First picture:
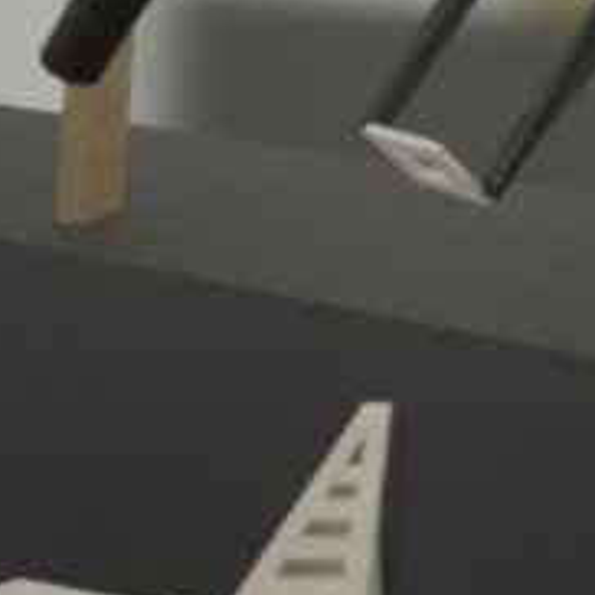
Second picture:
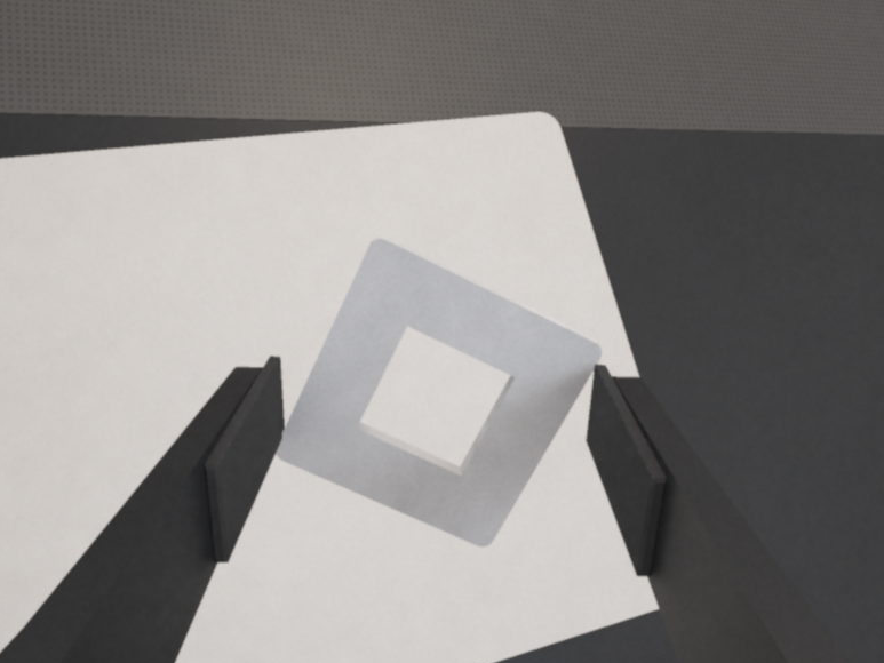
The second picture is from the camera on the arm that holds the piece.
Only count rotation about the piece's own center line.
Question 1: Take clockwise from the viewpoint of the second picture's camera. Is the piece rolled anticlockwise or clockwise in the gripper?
Clockwise

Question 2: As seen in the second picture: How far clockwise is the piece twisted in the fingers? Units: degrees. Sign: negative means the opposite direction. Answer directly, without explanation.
25

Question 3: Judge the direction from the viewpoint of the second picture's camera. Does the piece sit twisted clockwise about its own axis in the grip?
Yes
